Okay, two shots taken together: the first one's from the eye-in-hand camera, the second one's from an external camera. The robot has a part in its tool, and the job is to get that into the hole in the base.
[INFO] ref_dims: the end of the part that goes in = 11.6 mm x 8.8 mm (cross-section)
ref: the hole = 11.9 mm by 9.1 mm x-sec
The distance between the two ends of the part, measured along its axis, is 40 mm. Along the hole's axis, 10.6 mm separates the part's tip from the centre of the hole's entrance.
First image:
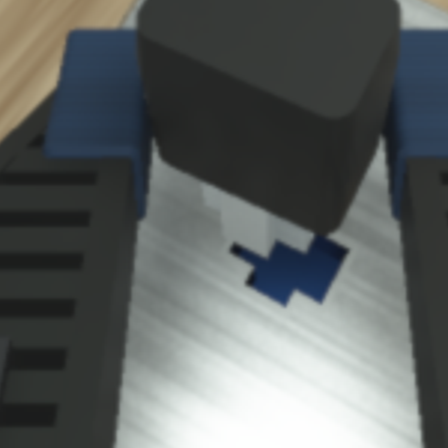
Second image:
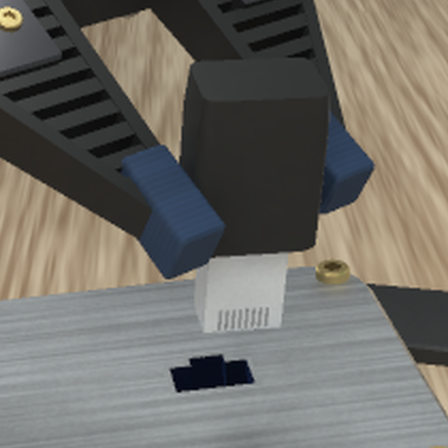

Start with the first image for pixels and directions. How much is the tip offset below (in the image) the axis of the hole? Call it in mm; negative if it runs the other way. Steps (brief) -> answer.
Tip at (268, 202), hole at (289, 250)
Gap along the axis ≈ 10.6 mm
Pushed straight in, it lands at (269, 216)
Its miss has a component of 34.2 px up in the image
Scale that way ≈ 8.91 px/mm
Offset = 34.2 / 8.91 = 3.8 mm
Final answer: -3.8
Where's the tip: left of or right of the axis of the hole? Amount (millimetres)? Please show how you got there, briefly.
Tip at (268, 202), hole at (289, 250)
Gap along the axis ≈ 10.6 mm
Pushed straight in, it lands at (269, 216)
Its miss has a component of 19.2 px left
Scale that way ≈ 8.84 px/mm
Offset = 19.2 / 8.84 = 2.2 mm
Final answer: left, 2.2 mm
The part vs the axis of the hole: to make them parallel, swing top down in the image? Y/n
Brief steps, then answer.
Tip at (268, 202)
30 mm back along its center line: (268, 74)
If it were straight, that would be at (264, 143)
The difference has a component of 70.3 px up in the image
At about 12.14 px/mm, that's 70.3 / 12.14 = 5.8 mm
Its top leans asin(5.8 / 30) = 11° that way, so its tip points down in the image
Final answer: yes
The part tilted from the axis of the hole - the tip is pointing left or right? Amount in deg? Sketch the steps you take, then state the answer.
Tip at (268, 202)
30 mm back along its center line: (268, 74)
If it were straight, that would be at (264, 143)
The difference has a component of 4.4 px right
At about 12.46 px/mm, that's 4.4 / 12.46 = 0.4 mm
Its top leans asin(0.4 / 30) = 1° that way, so its tip points left
Final answer: left, 1°
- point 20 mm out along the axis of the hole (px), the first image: (290, 227)
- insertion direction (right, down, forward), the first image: [0.01, 0.30, 0.95]
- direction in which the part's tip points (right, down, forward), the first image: [0.00, 0.48, 0.88]
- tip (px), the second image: (236, 316)
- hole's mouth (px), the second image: (211, 375)
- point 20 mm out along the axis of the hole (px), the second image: (205, 254)
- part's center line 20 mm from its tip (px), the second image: (247, 202)
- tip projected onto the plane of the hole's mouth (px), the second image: (239, 380)
